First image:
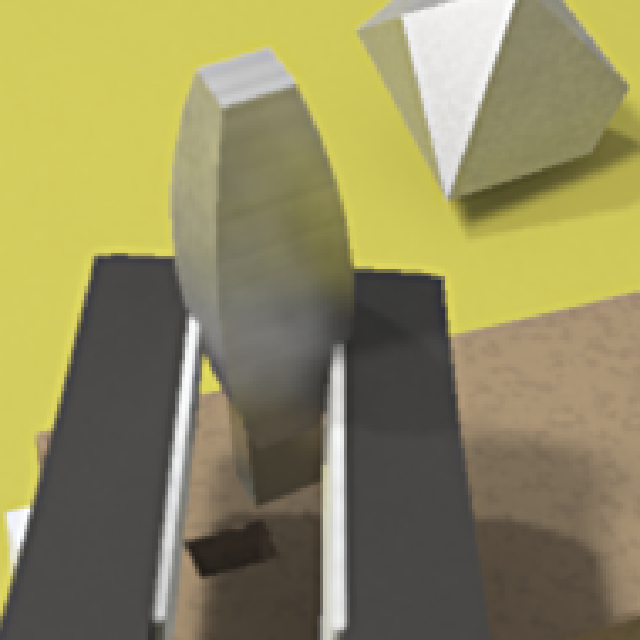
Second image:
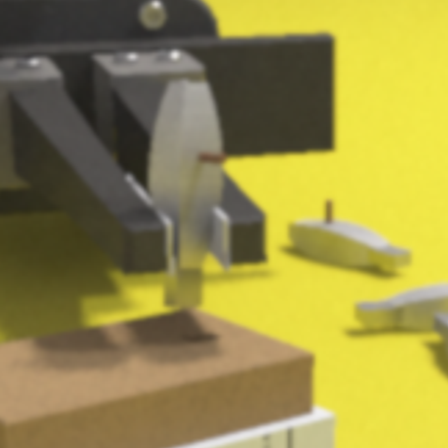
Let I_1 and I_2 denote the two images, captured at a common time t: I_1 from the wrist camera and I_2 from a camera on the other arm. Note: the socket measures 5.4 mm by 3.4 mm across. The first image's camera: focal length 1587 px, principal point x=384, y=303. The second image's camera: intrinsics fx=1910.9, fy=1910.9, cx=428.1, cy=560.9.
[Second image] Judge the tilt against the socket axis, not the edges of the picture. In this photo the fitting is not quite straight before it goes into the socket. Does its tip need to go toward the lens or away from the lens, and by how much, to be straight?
Away from the lens, 9°

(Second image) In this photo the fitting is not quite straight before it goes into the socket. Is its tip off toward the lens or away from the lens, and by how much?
Toward the lens, 9°

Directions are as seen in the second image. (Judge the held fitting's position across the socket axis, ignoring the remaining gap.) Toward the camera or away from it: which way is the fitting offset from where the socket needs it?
Toward

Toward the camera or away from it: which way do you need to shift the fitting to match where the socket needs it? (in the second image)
Away

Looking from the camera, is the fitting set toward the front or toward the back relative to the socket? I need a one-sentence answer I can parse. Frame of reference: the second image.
It is set toward the front.

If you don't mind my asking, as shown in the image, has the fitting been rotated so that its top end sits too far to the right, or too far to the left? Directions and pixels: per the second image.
Its top end sits 2° too far to the right.

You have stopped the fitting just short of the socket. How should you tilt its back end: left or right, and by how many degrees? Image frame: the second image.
Left, 2°

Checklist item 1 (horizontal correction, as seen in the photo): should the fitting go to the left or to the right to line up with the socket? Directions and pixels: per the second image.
Right

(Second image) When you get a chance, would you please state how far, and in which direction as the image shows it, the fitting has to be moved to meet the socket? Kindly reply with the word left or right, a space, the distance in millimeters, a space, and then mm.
right 3 mm
